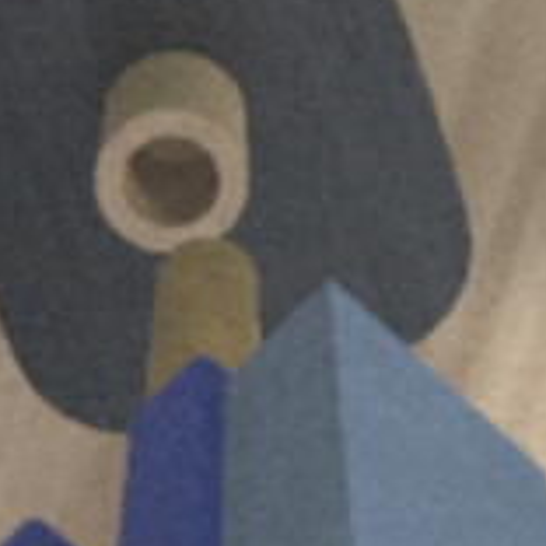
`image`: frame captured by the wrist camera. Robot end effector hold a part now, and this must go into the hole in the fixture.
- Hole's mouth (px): [171, 181]
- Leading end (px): [207, 283]
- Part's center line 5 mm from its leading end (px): [205, 323]
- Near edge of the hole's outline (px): [172, 135]
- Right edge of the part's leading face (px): [257, 285]
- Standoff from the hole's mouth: 10.0 mm
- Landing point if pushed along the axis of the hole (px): [207, 215]
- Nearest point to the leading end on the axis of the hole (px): [168, 247]
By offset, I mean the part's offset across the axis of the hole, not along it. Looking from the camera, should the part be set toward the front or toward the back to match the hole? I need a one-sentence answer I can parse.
It should be set toward the front.
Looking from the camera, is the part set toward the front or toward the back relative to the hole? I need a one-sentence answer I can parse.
It is set toward the back.
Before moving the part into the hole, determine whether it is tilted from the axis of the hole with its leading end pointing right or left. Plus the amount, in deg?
1 deg right
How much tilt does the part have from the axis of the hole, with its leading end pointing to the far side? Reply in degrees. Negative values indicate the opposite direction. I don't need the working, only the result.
-1
